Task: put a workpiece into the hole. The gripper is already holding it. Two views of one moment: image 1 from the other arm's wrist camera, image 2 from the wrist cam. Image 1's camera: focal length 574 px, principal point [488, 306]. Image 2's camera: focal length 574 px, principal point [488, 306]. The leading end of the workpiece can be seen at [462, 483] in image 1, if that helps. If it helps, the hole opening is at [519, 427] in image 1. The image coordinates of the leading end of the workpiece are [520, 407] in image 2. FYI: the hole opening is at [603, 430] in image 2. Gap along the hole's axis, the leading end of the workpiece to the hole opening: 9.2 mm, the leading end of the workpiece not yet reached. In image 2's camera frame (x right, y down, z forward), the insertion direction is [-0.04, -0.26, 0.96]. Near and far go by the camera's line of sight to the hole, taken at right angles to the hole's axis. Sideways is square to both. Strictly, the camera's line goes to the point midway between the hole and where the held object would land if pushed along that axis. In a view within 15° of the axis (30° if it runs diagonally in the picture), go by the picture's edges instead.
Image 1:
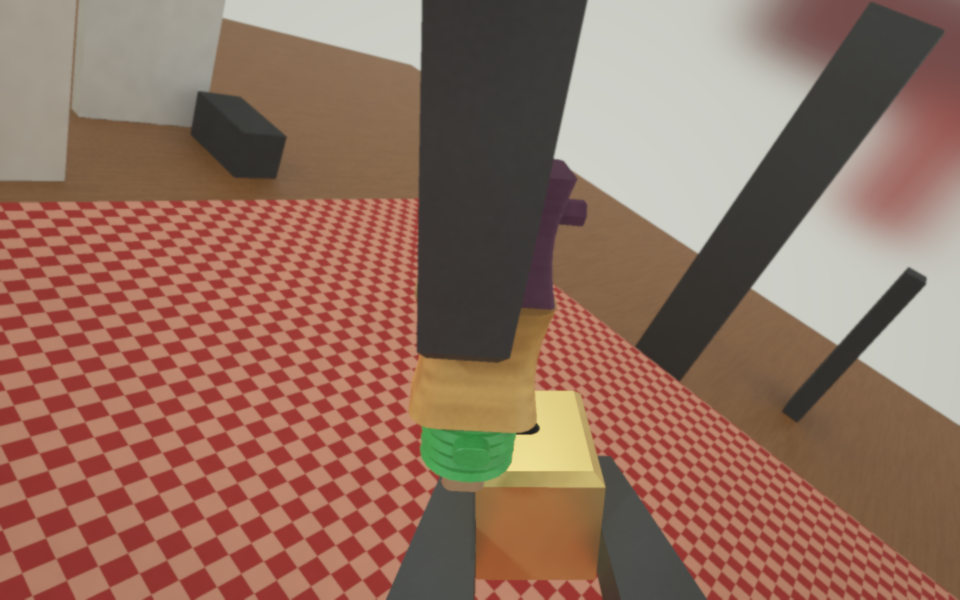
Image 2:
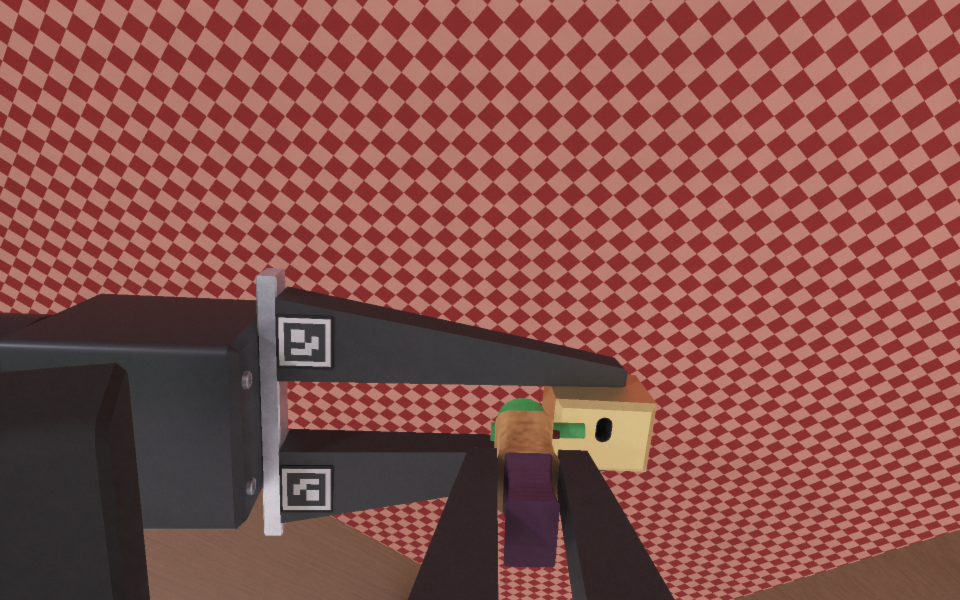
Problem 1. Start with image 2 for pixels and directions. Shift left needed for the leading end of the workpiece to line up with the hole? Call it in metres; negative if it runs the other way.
-0.0210
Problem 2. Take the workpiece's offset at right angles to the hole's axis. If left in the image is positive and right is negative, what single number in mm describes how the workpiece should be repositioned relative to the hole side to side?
-21.0 mm
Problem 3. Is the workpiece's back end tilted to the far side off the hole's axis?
Yes
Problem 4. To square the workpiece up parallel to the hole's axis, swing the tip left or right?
Left
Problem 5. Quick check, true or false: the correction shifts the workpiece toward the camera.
False
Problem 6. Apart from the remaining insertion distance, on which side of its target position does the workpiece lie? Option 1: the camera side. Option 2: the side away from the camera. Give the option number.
1
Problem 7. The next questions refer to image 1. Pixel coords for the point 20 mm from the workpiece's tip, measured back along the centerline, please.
[475, 377]
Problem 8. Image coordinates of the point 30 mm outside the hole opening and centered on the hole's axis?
[523, 294]
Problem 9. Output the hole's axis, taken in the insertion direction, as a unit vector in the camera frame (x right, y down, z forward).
[0.00, 0.91, 0.40]
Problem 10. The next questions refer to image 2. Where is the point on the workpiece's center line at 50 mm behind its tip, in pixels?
[531, 533]
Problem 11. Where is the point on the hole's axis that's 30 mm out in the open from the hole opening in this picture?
[630, 484]
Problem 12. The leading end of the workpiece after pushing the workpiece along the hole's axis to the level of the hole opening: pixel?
[518, 394]
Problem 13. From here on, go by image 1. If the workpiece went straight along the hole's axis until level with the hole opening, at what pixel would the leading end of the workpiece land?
[463, 528]
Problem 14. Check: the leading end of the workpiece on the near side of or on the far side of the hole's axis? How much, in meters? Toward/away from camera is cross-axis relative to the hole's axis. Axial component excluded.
Near side, 0.0279 m
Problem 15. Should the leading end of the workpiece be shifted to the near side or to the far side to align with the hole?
Far side
